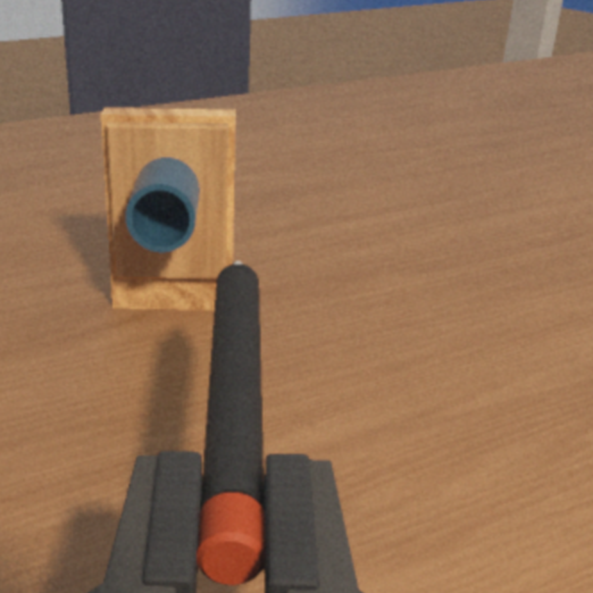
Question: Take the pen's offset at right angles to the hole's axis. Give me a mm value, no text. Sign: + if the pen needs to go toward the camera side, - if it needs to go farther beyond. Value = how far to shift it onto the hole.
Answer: -3.0
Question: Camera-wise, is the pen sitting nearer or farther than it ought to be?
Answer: nearer
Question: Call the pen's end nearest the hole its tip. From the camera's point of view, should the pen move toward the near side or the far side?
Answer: Toward the far side.
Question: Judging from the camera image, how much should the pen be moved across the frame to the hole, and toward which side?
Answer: 22.8 mm toward the left
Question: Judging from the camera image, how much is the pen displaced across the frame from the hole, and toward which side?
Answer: 22.8 mm toward the right
